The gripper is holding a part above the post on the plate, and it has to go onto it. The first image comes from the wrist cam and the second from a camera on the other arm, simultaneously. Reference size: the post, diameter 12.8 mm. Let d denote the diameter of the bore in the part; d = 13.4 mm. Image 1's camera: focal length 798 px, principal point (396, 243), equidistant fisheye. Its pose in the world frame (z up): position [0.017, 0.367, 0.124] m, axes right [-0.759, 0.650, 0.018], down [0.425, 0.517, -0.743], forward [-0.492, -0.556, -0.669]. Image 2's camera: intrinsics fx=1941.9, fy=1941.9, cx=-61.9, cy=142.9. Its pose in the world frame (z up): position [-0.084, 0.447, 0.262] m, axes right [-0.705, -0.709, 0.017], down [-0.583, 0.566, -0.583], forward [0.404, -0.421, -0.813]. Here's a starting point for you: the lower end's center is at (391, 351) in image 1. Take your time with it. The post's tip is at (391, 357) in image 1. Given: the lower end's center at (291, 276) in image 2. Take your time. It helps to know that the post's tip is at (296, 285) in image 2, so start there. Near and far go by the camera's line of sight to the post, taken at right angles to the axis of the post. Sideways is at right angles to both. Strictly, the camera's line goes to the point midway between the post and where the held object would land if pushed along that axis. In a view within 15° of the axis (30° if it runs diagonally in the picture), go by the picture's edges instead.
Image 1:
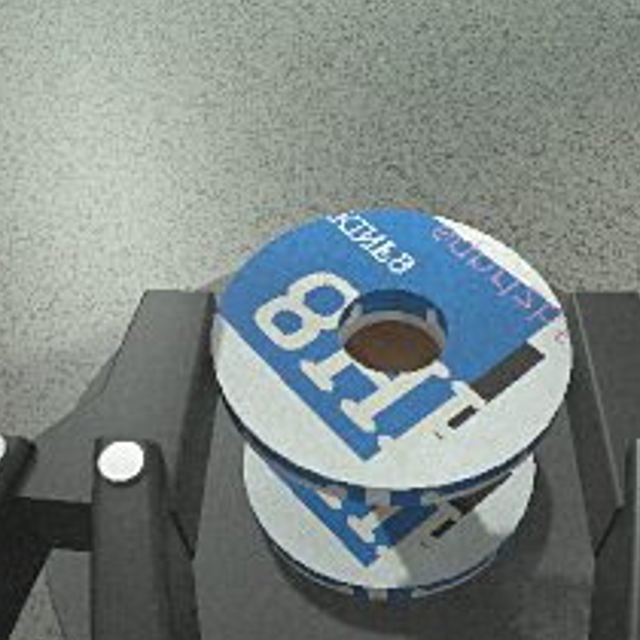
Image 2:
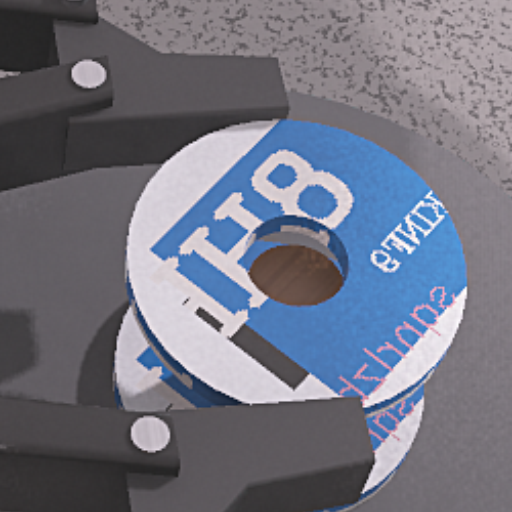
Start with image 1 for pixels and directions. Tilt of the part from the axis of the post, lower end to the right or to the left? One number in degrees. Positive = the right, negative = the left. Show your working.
Lower end at (391, 351)
10 mm back along its center line: (396, 295)
If it were straight, that would be at (392, 294)
The difference has a component of 3.9 px to the right
At about 8.85 px/mm, that's 3.9 / 8.85 = 0.4 mm
Its upper end leans asin(0.4 / 10) = 2° that way, so its lower end points to the left
Answer: -2
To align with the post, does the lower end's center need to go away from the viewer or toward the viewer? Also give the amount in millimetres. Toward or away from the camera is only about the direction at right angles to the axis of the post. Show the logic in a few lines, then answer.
Image 1: lower end at (391, 351), post at (391, 357)
Image 2: lower end at (291, 276), post at (296, 285)
Let g be the gap along the axis, d the offset away from image 1's camera, and s the offset to the right in image 1
s ≈ 0.0 mm
In image 1 it looks 0.7 mm out along the axis: 0.64 g + 0.77 d = 0.7
In image 2 it looks -1.0 mm across the axis (right is positive): 0.91 d + 0.41 s = -1.0
Solving: g = 2.4 mm, d = -1.1 mm
Answer: Away, 1.1 mm
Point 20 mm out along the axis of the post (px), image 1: (393, 238)
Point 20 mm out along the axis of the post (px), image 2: (323, 199)
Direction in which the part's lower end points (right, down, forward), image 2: [0.00, 0.55, 0.84]
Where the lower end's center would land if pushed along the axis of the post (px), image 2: (288, 286)
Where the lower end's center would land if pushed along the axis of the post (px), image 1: (391, 364)
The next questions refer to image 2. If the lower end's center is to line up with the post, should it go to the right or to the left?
Right
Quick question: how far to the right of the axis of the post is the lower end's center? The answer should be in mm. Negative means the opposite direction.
-1.0
